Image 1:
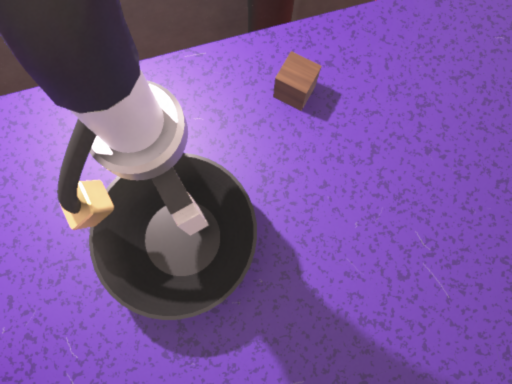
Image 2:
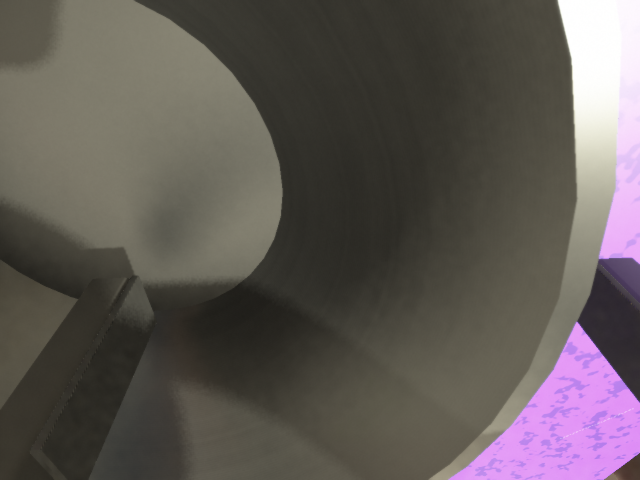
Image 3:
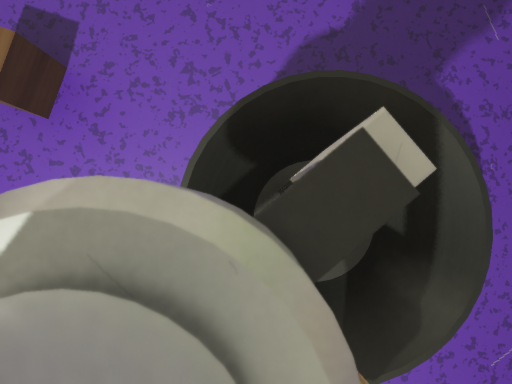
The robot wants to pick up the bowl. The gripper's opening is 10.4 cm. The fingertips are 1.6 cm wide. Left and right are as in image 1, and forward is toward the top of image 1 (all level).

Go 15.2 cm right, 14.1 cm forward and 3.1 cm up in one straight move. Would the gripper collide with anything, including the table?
Yes.
